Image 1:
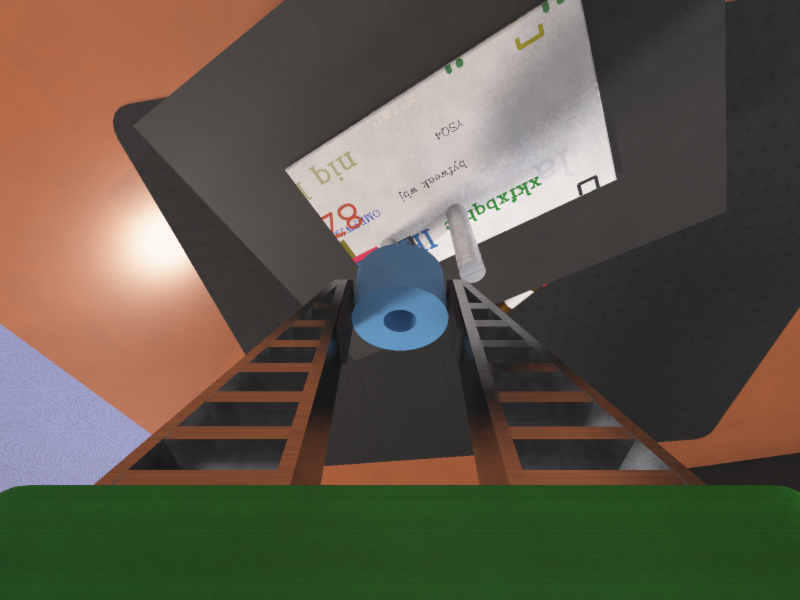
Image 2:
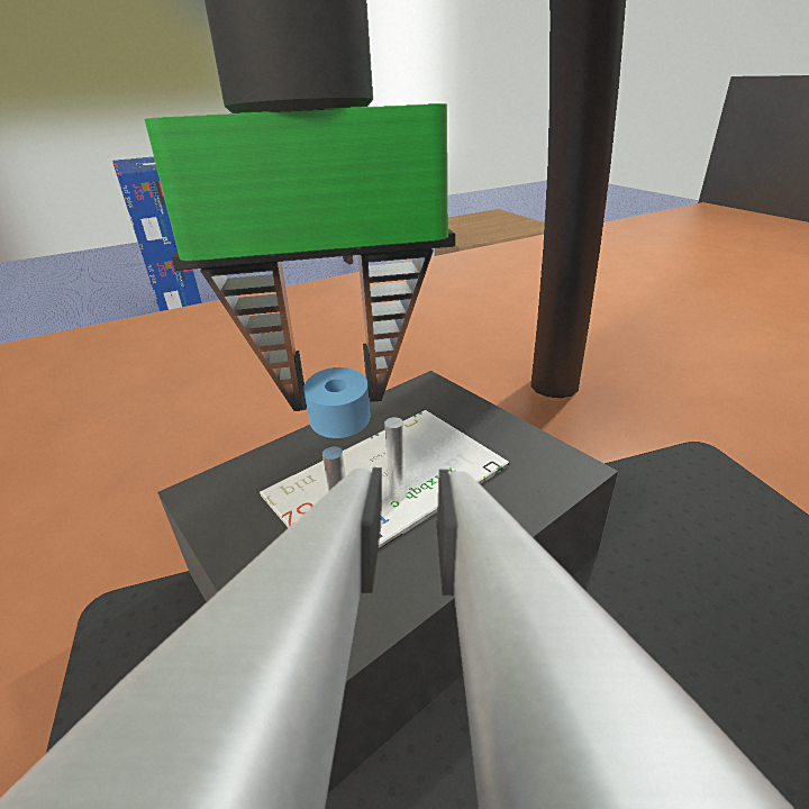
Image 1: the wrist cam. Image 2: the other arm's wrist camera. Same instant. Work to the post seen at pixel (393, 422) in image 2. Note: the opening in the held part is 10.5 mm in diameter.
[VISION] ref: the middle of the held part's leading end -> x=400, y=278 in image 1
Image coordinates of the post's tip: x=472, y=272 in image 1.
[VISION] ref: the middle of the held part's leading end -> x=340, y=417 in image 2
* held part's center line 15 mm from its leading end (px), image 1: x=399, y=308
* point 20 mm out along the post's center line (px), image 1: x=482, y=306
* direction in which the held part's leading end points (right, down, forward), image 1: [0.00, -0.71, 0.71]
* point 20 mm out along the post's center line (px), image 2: x=391, y=389
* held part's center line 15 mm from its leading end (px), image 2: x=337, y=394
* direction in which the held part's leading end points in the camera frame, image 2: [0.02, 0.77, 0.64]
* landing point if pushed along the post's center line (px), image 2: x=341, y=427
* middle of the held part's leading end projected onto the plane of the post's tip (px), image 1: x=400, y=268
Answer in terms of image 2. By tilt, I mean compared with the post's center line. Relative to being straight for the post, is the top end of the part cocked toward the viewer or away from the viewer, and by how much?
Toward the viewer, 7°
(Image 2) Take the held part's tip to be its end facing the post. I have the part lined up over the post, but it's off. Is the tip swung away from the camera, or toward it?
Away from the camera.
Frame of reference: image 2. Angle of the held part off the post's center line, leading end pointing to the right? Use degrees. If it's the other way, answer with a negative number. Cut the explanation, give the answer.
0
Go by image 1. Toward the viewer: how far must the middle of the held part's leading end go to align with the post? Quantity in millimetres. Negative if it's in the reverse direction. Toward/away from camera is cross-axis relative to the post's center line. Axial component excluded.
-6
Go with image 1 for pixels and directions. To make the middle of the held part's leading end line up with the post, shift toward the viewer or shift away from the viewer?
away
